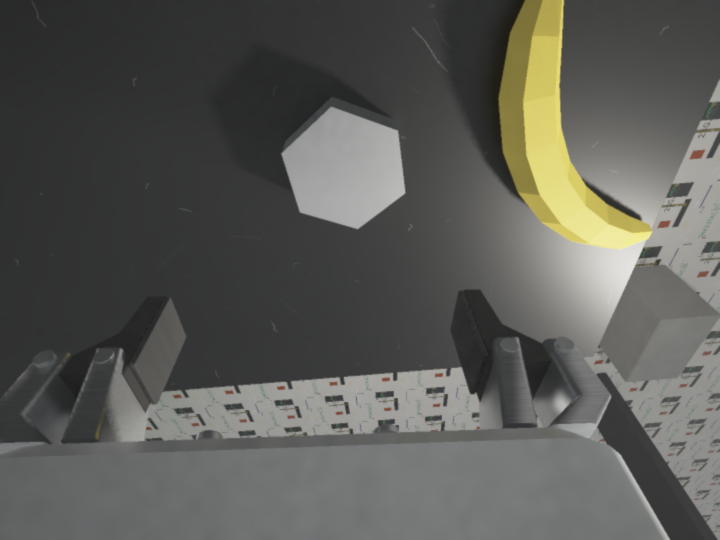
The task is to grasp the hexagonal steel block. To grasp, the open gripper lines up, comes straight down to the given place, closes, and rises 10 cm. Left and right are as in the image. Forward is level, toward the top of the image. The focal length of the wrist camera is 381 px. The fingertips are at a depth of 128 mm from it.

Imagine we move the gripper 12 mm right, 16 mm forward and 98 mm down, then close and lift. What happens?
It's held firmly, and lifts cleanly.

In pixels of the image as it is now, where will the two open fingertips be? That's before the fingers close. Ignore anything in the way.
[259, 158] and [437, 156]

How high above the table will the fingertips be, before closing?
9 mm
